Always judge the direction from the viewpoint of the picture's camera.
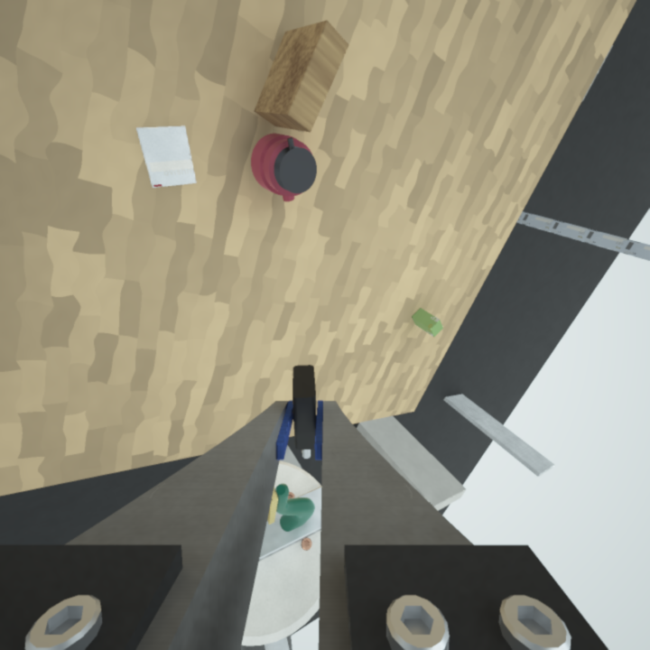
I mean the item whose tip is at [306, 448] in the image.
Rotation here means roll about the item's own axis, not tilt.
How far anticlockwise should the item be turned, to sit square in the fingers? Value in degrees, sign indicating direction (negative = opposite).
-4
